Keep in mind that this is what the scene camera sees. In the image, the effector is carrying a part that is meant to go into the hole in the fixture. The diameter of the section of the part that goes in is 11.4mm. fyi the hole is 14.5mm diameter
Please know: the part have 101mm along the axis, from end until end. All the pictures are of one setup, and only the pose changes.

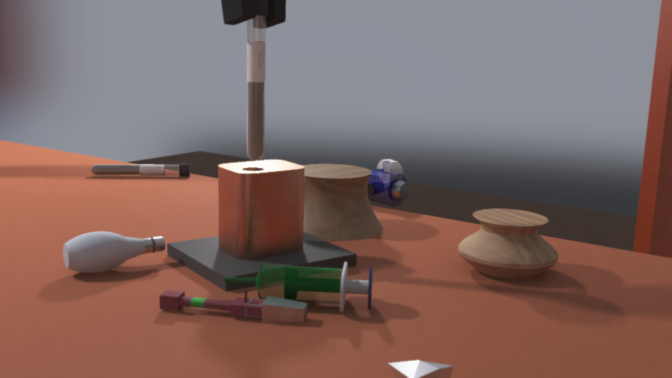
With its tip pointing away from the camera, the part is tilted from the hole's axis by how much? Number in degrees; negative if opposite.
0

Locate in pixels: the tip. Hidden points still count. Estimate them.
x=255, y=159

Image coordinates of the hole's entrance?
x=253, y=169

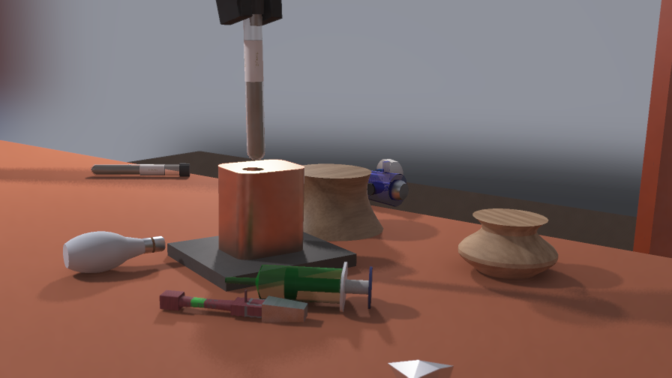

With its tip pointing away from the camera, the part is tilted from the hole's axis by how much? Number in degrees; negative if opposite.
1

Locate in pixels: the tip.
x=256, y=160

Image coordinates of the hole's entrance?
x=253, y=169

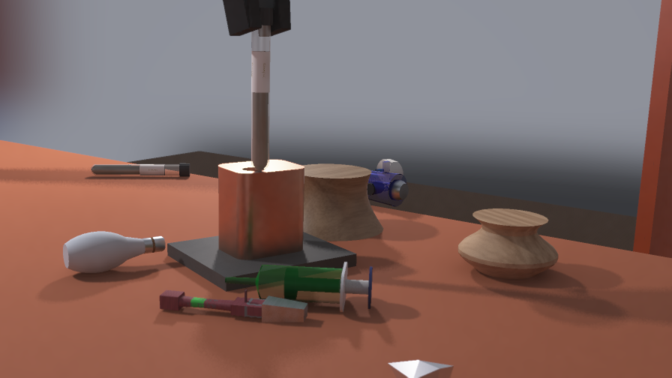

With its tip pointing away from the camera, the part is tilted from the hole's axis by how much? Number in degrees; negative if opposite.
0

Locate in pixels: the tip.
x=260, y=170

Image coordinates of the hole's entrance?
x=253, y=169
